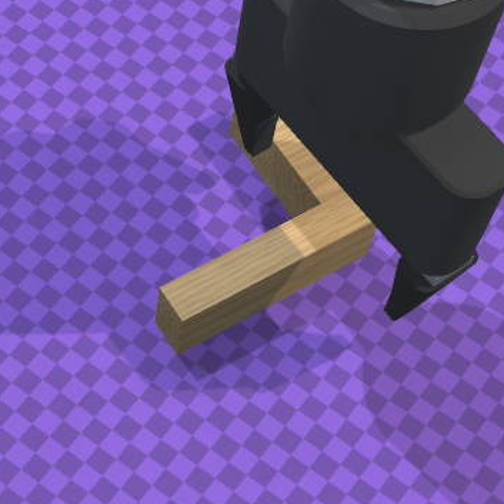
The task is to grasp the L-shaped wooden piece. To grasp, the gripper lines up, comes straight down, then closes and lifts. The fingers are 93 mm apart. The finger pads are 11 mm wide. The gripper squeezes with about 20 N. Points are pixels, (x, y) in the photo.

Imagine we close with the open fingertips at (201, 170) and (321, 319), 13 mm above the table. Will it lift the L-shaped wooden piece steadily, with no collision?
Yes.
